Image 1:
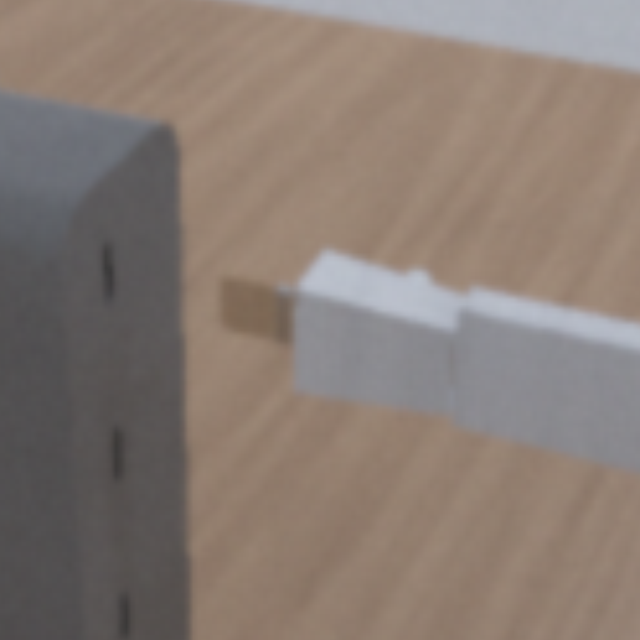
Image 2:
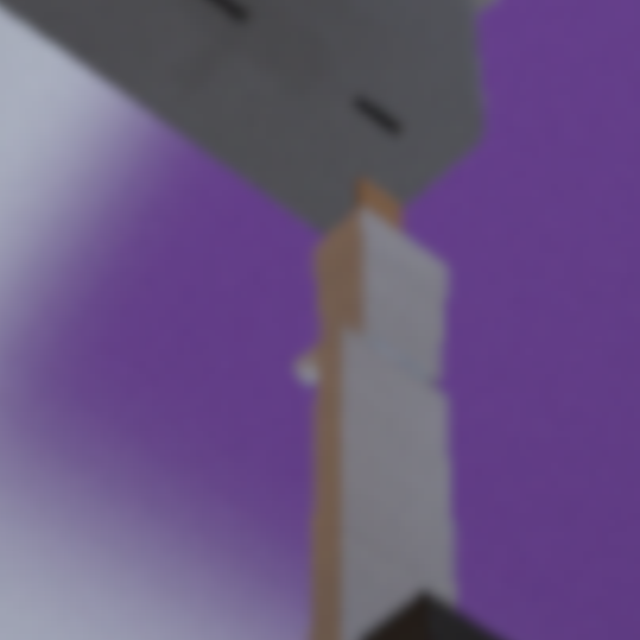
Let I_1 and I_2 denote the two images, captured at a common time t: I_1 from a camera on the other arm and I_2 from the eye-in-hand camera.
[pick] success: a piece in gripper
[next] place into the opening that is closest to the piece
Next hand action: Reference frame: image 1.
It's lined up and straight, so slide it straight in.
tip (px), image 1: (222, 300)
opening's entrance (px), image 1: (108, 273)
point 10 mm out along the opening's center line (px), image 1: (229, 302)
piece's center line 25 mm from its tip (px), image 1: (558, 380)
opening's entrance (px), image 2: (378, 115)
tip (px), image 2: (379, 194)
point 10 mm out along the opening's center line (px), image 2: (379, 199)
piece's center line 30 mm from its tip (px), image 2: (383, 516)
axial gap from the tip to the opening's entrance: 9.4 mm
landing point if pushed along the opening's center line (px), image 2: (378, 115)
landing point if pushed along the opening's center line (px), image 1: (108, 273)
